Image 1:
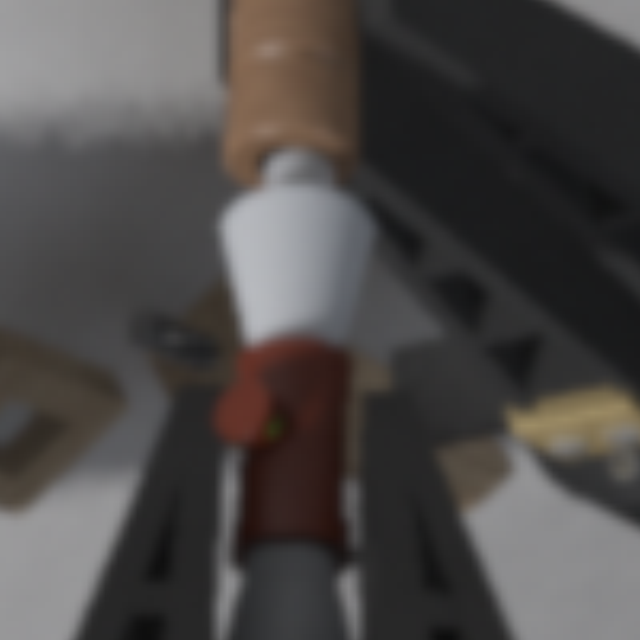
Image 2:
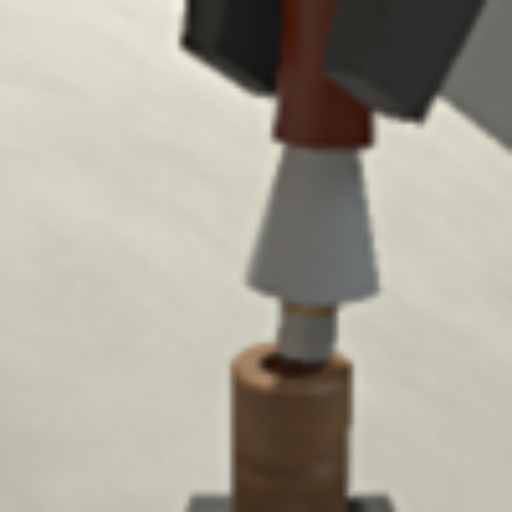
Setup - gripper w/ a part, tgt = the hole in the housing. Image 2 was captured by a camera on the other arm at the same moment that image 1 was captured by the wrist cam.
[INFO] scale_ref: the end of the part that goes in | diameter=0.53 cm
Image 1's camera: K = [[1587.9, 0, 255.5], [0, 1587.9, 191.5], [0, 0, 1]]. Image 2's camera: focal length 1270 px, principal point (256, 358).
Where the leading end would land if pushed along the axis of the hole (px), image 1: (299, 158)

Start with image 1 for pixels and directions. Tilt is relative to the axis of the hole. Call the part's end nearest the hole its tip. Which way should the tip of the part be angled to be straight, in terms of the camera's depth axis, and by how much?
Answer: Toward the camera, 6°

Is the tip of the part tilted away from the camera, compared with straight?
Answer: Yes
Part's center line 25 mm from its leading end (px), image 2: (329, 63)
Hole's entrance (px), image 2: (291, 363)
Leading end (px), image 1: (299, 168)
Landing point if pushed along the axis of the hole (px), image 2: (305, 360)
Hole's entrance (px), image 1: (290, 165)
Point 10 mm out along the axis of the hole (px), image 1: (287, 272)

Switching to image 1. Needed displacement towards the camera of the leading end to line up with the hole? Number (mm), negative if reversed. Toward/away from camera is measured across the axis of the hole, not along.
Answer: -1

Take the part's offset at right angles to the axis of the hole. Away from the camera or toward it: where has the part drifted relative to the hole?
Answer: Toward it
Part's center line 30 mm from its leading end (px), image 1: (291, 506)
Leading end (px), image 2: (305, 350)

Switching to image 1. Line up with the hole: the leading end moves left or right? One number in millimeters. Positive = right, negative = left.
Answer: -1
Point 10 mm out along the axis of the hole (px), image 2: (293, 257)
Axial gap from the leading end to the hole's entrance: 1 mm
